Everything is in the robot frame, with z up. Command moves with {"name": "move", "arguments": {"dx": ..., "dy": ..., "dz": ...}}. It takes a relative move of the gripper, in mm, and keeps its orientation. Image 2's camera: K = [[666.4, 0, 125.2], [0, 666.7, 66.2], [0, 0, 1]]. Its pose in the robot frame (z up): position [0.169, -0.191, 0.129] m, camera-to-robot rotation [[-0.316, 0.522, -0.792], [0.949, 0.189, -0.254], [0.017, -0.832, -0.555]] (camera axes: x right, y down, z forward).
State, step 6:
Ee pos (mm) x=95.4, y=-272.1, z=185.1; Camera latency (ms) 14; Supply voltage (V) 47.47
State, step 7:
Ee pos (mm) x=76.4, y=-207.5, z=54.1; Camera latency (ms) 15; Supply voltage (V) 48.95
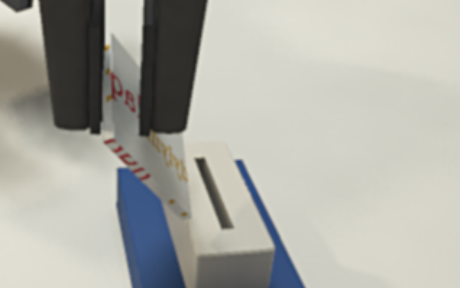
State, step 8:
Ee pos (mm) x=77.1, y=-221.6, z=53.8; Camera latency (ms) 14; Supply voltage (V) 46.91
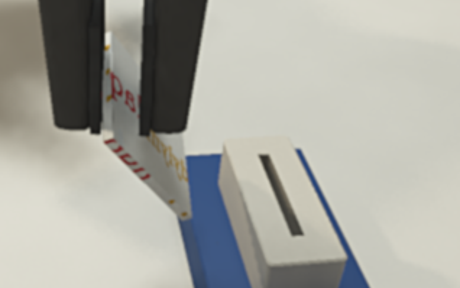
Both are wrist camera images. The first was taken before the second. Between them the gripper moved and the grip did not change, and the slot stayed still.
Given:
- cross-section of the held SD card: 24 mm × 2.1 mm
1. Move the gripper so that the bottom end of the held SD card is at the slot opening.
{"name": "move", "arguments": {"dx": -7.3, "dy": 20.1, "dz": -7.3}}

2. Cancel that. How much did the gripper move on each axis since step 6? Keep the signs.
x=-18.3, y=50.5, z=-131.3

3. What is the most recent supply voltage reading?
46.91 V
